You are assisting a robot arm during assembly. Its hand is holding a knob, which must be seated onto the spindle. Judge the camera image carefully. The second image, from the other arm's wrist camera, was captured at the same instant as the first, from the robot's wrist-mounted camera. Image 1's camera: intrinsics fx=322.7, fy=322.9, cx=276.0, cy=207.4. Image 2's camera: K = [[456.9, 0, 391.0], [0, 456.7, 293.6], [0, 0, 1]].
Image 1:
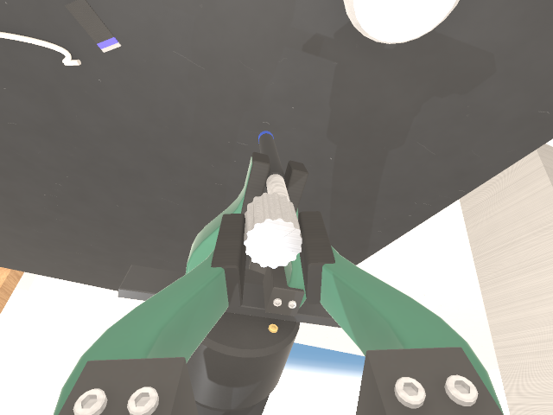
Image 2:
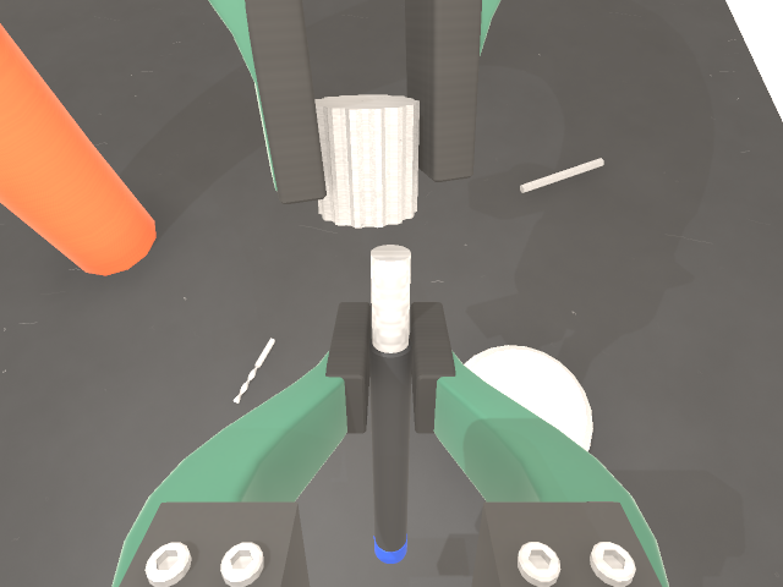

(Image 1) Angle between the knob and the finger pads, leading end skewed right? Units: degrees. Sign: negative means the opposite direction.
-3

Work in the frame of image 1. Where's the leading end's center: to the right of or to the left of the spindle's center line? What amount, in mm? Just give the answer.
left, 4.5 mm

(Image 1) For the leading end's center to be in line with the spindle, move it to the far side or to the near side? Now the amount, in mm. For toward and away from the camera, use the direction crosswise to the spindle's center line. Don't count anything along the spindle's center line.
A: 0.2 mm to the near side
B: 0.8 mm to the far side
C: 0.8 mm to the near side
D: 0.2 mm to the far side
B

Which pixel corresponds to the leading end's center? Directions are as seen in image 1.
(270,215)

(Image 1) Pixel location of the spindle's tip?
(279,203)

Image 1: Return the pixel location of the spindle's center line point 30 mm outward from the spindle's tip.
(288,244)

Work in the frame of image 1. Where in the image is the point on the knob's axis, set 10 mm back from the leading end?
(272,228)

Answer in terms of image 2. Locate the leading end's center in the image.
(368,209)

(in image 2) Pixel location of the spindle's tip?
(390,252)

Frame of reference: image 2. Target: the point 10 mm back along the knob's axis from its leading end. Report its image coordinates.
(366,158)

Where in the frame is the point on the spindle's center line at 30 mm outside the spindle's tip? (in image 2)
(390,99)

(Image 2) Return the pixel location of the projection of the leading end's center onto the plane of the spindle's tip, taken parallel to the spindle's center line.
(369,255)

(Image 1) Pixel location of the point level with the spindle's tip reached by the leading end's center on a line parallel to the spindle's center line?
(268,204)
